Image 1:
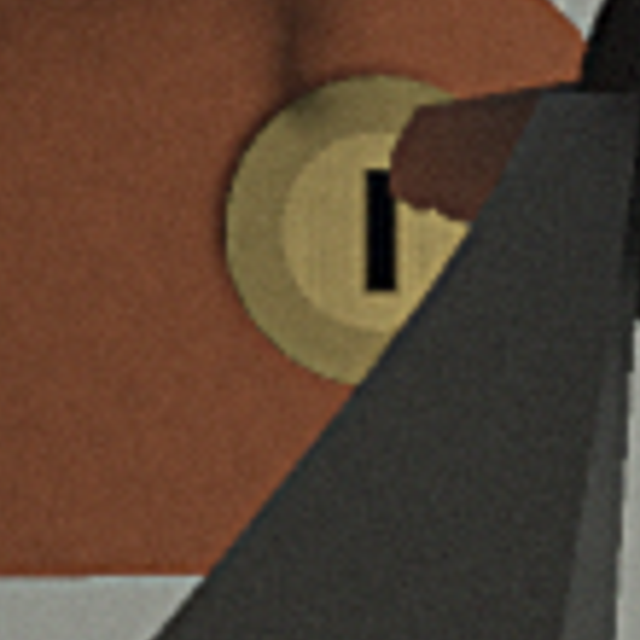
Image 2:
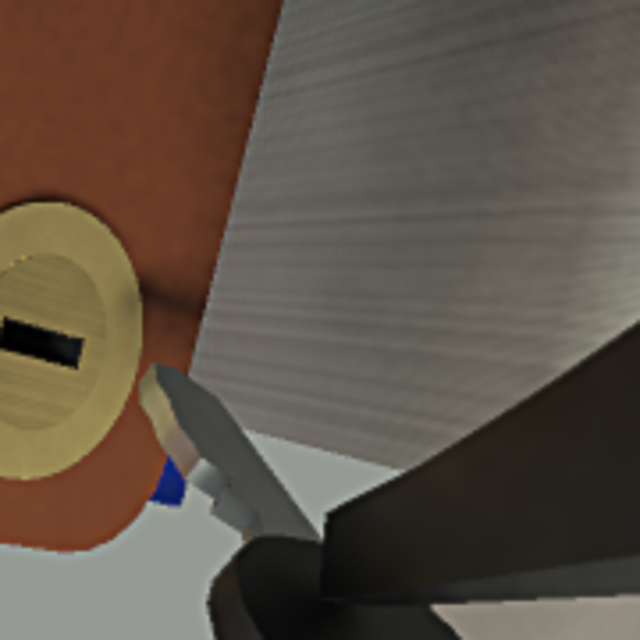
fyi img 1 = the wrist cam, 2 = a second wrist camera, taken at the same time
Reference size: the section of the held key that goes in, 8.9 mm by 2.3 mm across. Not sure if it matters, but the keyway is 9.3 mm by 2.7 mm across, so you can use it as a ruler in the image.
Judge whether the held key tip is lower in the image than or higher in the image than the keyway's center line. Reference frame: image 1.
Higher

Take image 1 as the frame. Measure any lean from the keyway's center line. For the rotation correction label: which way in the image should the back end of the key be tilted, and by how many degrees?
Left, 32°
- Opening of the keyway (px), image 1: (380, 231)
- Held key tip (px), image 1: (401, 174)
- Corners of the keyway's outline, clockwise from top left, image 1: (363, 169), (398, 169), (398, 293), (363, 293)
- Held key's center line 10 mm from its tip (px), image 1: (492, 161)
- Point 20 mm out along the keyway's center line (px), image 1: (413, 216)
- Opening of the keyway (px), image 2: (40, 343)
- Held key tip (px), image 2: (157, 375)
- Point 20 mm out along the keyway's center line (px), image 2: (208, 382)
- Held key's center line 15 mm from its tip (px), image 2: (250, 504)
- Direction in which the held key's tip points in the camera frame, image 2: [-0.46, -0.73, 0.51]
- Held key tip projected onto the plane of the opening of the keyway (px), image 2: (70, 355)
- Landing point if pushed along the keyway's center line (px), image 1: (384, 184)

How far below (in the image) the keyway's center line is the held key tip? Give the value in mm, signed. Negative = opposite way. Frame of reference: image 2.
0.4
